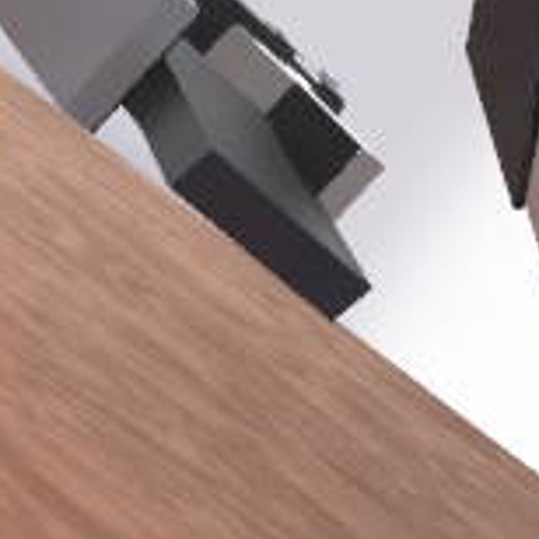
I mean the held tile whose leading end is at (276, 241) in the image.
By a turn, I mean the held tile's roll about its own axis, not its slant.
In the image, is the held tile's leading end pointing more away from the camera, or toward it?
Toward
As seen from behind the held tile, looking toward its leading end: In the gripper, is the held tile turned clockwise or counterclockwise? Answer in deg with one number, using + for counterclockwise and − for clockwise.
2
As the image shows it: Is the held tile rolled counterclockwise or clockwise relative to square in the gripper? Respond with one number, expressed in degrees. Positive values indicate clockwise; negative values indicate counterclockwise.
2
